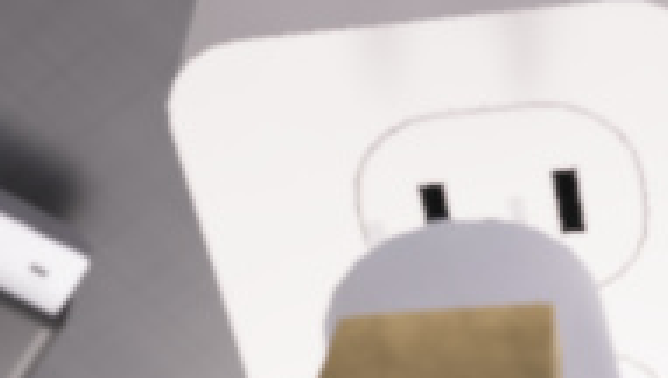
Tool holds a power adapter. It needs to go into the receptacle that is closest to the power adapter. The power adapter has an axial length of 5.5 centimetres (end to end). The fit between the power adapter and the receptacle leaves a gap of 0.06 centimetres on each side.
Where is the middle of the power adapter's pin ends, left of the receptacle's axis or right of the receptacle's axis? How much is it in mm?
Left, 4.8 mm
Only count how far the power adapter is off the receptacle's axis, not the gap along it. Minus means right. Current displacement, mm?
4.8 mm
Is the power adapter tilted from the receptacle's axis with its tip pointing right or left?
Left
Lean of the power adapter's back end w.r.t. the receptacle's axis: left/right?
Right
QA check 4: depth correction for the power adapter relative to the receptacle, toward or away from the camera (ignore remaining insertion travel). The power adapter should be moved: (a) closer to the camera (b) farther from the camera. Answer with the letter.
b
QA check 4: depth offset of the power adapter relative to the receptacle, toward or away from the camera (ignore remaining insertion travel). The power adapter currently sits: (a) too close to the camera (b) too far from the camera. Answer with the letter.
a
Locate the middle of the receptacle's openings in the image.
[502, 209]
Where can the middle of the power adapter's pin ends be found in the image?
[450, 235]
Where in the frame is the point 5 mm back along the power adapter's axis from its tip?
[455, 266]
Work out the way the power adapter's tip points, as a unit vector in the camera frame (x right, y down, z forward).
[-0.19, -0.67, 0.72]
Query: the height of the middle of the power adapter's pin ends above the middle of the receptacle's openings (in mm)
9.0 mm
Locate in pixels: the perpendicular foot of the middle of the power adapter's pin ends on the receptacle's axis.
[501, 262]
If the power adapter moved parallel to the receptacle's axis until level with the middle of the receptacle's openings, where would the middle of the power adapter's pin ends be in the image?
[453, 181]
